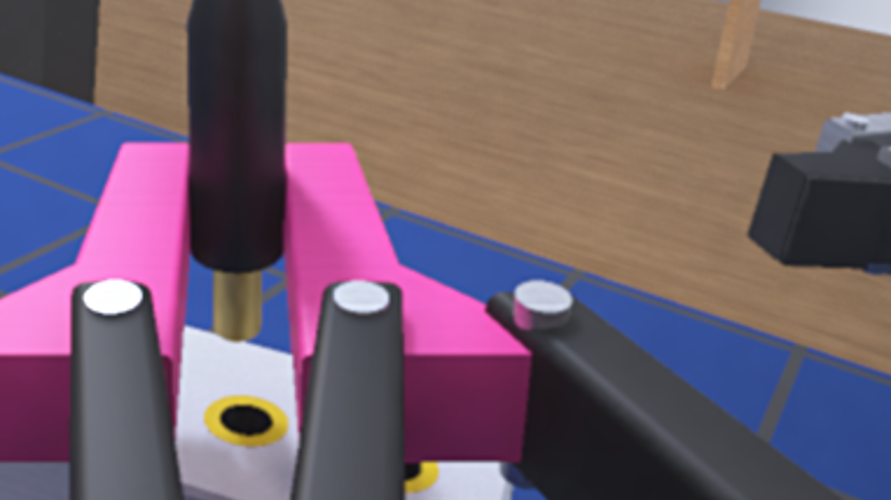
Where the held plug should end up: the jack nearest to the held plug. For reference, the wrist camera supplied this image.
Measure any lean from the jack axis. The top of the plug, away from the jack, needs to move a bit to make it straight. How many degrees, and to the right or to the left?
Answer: 5° to the right

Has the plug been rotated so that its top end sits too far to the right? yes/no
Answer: no

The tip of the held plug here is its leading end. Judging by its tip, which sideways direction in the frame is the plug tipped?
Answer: Right

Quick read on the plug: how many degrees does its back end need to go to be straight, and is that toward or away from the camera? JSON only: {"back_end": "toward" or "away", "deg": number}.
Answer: {"back_end": "away", "deg": 4}

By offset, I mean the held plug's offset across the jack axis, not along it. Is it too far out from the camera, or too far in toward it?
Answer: Too far out from the camera, 5.5 mm.

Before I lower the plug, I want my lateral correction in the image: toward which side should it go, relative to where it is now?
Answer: The right.

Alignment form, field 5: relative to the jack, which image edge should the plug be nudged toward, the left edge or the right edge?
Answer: Right edge

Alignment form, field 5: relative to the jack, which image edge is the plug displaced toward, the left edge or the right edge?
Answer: Left edge
